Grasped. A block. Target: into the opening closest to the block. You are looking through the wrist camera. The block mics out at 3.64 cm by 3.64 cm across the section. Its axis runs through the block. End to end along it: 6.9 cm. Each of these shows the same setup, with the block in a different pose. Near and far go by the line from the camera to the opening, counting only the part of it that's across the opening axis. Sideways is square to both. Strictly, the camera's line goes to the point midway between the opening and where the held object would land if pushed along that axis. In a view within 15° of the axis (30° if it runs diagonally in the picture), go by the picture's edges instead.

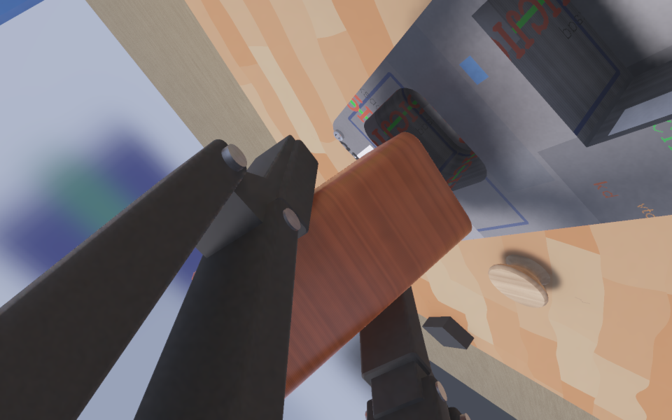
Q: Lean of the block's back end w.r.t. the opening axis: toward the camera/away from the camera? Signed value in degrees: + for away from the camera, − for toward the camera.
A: -2
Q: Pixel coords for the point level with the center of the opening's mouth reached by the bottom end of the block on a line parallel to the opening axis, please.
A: x=437, y=161

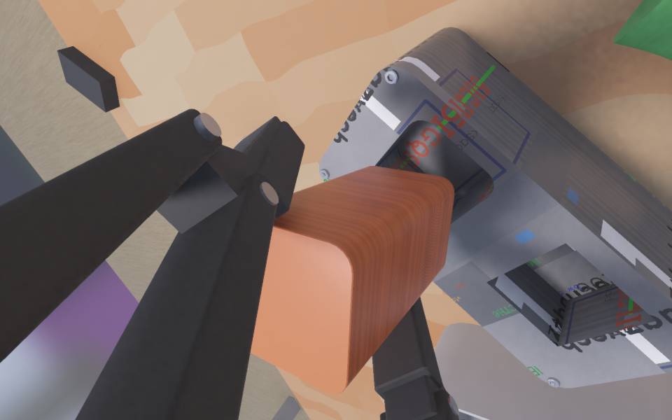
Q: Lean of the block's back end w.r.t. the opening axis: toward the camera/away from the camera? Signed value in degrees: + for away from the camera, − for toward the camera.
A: -18
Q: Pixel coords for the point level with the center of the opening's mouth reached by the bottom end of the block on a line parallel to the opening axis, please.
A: x=423, y=189

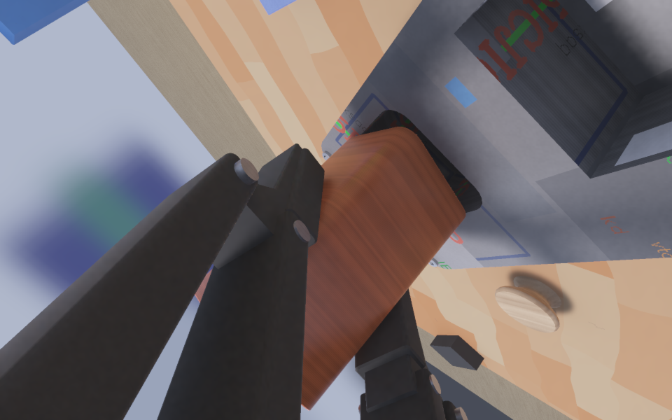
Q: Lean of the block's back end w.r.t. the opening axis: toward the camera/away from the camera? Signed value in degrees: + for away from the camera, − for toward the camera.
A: 0
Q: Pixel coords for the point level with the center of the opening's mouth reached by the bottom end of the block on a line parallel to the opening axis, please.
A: x=404, y=175

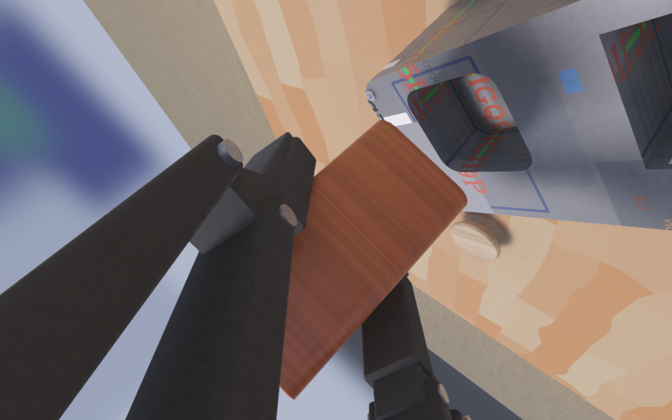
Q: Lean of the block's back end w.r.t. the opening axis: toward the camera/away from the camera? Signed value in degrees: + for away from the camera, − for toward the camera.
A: -2
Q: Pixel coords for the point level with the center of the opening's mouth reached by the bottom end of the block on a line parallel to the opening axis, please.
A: x=457, y=121

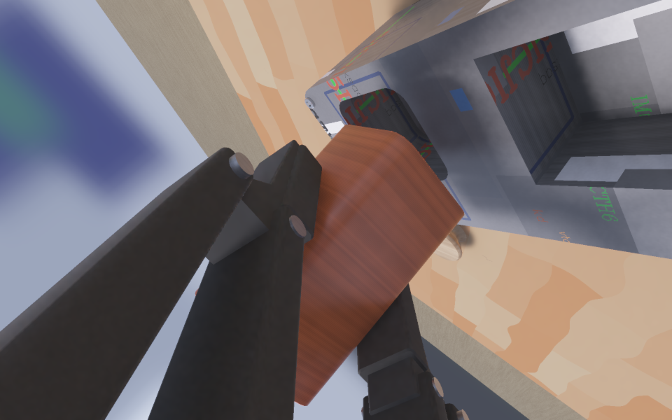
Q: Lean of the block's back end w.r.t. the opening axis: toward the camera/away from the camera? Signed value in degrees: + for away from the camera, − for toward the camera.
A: 12
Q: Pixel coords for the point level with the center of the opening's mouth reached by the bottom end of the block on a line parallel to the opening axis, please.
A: x=430, y=136
